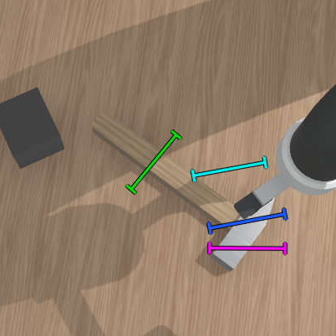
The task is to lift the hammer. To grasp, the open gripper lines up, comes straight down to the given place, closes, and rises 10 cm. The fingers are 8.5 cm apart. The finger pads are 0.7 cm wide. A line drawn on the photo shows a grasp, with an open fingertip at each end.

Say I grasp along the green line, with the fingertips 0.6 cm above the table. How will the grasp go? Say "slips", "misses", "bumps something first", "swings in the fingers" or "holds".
swings in the fingers
